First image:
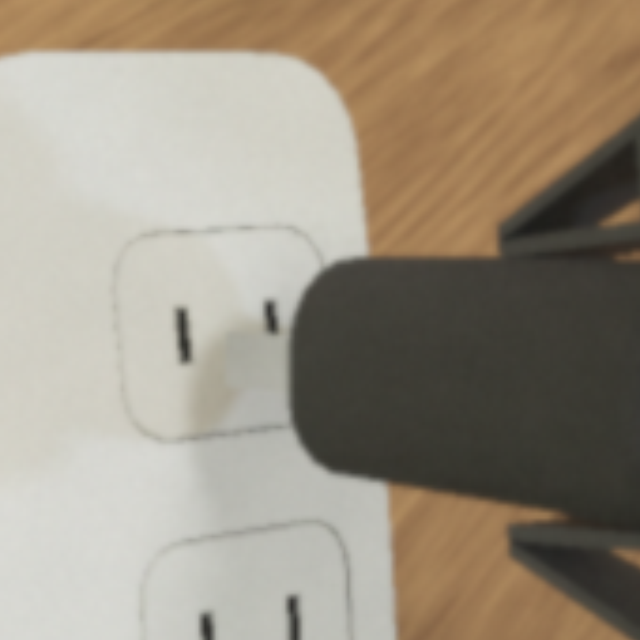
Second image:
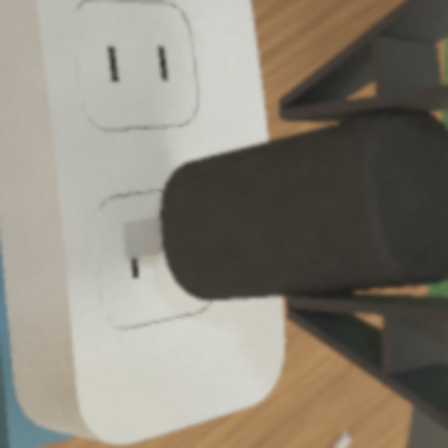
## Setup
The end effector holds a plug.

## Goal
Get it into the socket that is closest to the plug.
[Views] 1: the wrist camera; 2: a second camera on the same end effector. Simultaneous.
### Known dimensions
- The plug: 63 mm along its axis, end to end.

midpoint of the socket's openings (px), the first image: (228, 331)
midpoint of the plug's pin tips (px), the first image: (271, 358)
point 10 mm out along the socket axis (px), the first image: (275, 327)
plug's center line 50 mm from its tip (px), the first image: (599, 387)
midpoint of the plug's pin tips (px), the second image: (154, 238)
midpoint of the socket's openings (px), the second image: (159, 256)
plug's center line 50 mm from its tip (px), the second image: (358, 206)
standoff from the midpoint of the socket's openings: 3.2 mm
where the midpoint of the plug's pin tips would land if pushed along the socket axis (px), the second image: (143, 239)
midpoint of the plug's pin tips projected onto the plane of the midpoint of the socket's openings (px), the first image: (256, 358)
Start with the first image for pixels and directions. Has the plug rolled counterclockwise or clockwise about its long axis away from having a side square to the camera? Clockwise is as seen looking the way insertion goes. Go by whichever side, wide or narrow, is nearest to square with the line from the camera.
counterclockwise
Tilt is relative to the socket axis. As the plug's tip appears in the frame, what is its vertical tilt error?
Tip tilted up
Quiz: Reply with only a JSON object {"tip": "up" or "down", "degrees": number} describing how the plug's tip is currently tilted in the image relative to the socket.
{"tip": "up", "degrees": 5}
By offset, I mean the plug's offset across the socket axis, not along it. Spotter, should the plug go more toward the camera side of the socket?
Yes
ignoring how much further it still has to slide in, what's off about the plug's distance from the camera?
it's too far
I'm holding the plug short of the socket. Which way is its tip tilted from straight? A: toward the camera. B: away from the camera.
A
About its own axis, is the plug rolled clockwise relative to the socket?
yes
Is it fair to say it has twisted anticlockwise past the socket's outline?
No
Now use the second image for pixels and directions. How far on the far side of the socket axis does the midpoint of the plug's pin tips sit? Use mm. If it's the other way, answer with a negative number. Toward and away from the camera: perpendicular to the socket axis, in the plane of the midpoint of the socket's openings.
-4.0
